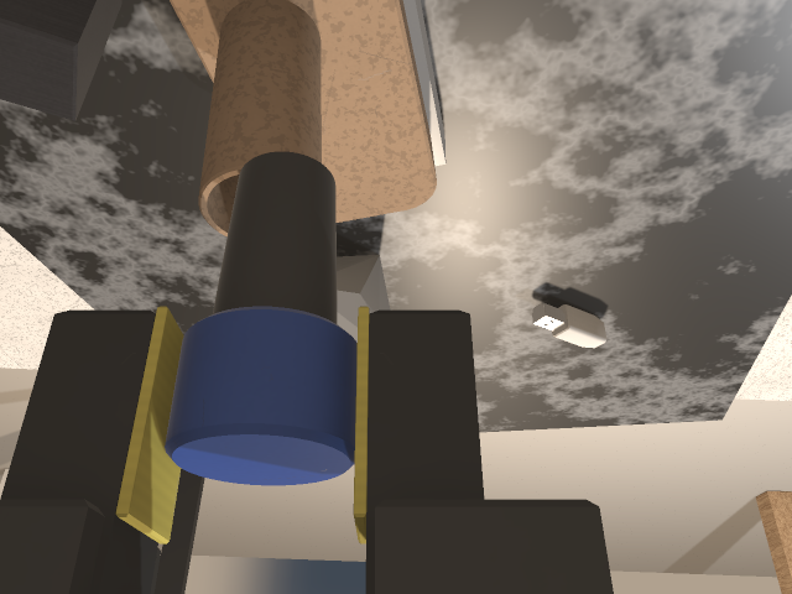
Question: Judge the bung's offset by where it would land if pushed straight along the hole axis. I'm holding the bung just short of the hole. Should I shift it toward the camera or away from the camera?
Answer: I should shift it away from the camera.
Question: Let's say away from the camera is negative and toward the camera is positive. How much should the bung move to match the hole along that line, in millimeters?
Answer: -9 mm
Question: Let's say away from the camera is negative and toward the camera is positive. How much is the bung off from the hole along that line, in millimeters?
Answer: +9 mm
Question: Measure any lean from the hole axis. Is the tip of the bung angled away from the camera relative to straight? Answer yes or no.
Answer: no
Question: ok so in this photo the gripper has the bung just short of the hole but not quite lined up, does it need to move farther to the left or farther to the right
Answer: farther to the left
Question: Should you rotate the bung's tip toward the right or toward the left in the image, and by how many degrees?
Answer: Toward the left, 2°
